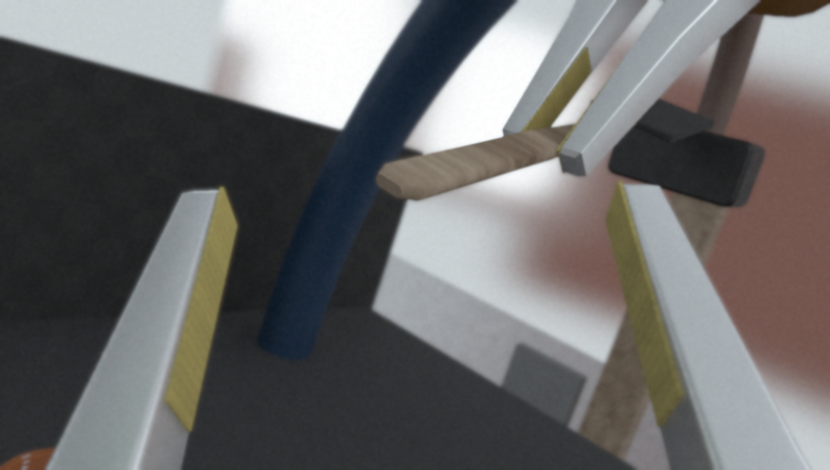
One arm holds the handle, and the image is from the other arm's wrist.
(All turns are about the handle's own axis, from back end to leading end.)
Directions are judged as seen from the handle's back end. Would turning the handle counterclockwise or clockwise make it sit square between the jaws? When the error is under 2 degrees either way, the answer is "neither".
Clockwise

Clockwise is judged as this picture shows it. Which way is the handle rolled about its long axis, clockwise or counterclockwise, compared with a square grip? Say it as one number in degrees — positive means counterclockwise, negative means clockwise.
-9

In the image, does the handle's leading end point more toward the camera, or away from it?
Toward
